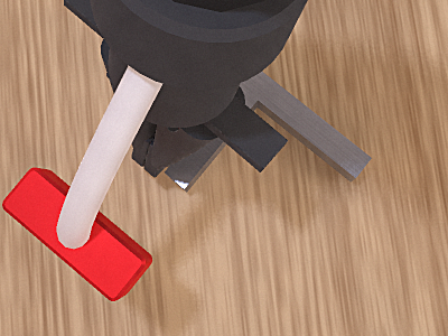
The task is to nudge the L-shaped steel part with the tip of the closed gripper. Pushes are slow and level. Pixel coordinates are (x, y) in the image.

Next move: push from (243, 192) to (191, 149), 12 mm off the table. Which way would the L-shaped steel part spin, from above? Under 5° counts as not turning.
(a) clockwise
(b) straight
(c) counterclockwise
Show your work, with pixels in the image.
In the image, it goes mostly left.
The center of mass is at (263, 130).
The push's line passes below the center of mass.
Pushing left, below the center of mass, turns it clockwise.
Answer: a
